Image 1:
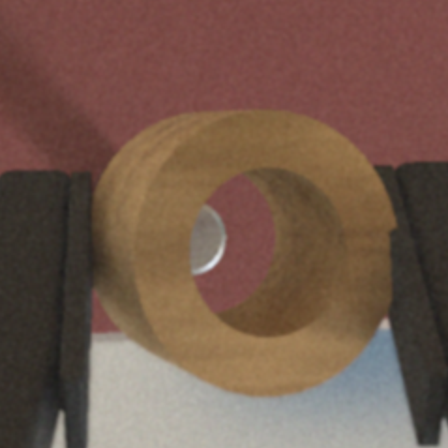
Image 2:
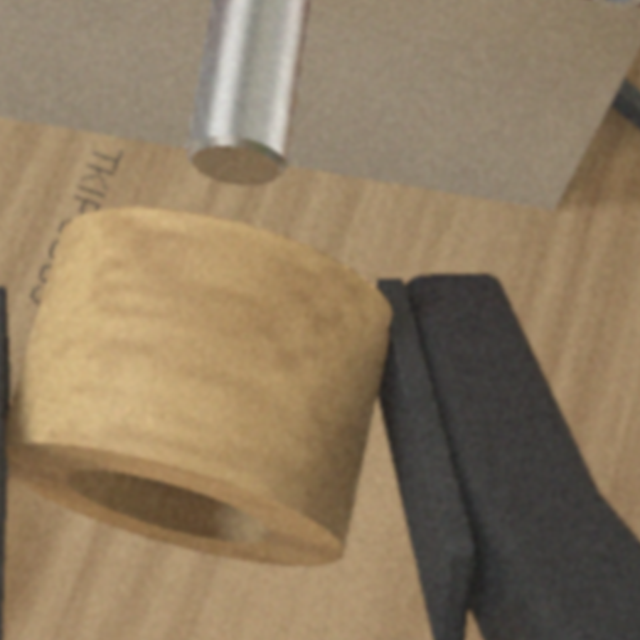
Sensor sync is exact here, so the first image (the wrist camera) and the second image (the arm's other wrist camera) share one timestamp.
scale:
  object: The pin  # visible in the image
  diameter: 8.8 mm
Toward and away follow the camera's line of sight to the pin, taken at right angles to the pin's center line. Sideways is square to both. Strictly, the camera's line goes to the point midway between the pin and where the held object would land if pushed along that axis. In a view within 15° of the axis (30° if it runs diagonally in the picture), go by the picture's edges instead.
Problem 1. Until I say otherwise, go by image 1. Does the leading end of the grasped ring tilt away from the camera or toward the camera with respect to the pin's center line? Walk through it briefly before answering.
Leading end at [206, 237]
10 mm back along its center line: [236, 244]
If it were straight, that would be at [228, 250]
The difference has a component of 3.7 px away from the camera
At about 9.09 px/mm, that's 3.7 / 9.09 = 0.4 mm
Its tail end leans asin(0.4 / 10) = 2° that way, so its leading end points toward the camera
Answer: Toward

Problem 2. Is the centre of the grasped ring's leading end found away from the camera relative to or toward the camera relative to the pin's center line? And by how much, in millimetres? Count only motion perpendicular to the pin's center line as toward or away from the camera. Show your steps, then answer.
Image 1: leading end at [206, 237], pin at [191, 238]
Image 2: leading end at [224, 278], pin at [235, 166]
Let g be the gap along the axis, d the offset away from image 1's camera, and s the offset downward in image 1
s ≈ -1.0 mm
In image 1 it looks 1.4 mm out along the axis: 0.27 g + 0.96 d + 0.01 s = 1.4
In image 2 it looks 9.4 mm out along the axis: 0.9 g - 0.23 d - 0.37 s = 9.4
Solving: g = 9.7 mm, d = -1.3 mm
Answer: Toward, 1.3 mm

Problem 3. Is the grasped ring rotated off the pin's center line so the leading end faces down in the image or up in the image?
Down
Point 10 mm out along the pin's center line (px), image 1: [211, 250]
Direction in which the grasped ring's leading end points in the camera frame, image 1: [-0.26, 0.12, 0.96]
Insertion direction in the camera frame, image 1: [-0.17, 0.06, 0.98]
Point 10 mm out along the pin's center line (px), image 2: [218, 273]
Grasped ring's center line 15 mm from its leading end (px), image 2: [181, 450]
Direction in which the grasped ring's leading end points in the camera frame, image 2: [0.28, -0.86, 0.43]
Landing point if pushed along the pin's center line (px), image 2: [240, 174]
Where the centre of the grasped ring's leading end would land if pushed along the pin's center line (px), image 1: [186, 226]
